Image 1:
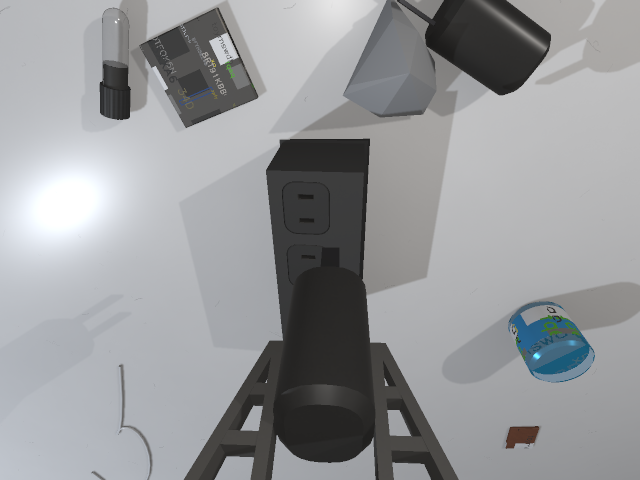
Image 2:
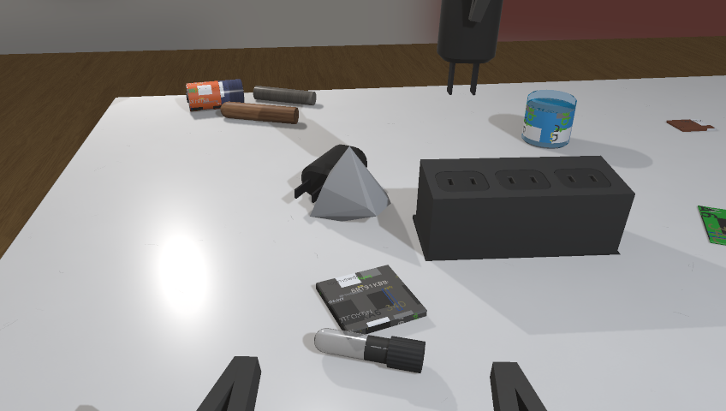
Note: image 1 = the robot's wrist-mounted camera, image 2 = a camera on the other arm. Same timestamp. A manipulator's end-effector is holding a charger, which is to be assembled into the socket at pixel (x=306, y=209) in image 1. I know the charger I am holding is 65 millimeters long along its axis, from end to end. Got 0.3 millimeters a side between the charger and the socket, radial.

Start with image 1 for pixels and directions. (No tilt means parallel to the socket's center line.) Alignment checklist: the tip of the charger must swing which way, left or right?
right
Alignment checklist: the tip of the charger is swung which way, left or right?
left
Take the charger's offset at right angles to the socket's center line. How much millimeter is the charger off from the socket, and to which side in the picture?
14.8 mm to the right
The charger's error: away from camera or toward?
Toward the camera.
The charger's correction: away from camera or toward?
Away from the camera.
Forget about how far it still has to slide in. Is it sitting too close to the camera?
Yes
